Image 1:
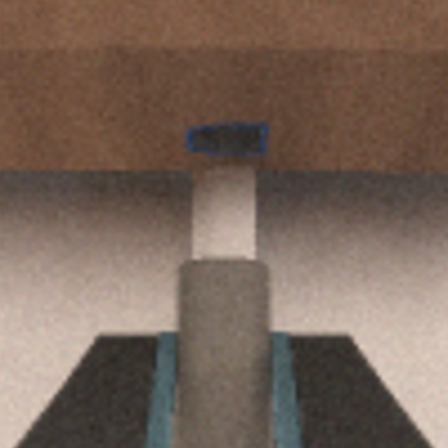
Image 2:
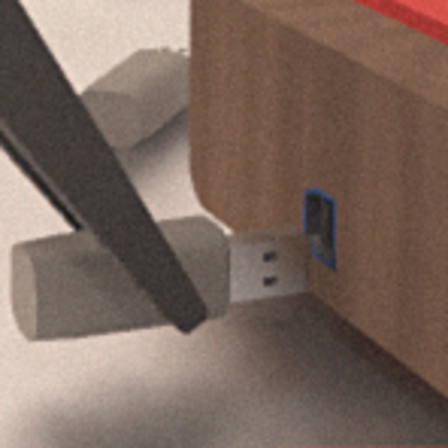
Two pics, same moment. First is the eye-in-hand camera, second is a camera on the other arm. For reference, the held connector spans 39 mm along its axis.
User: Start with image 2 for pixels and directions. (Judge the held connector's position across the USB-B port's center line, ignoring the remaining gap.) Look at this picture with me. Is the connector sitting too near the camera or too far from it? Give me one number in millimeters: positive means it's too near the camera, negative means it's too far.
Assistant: -1.8 mm
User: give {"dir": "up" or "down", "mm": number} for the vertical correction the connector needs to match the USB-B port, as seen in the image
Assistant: {"dir": "up", "mm": 3.5}
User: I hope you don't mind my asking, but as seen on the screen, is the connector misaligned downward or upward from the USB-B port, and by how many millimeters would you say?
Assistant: Downward, 3.5 mm
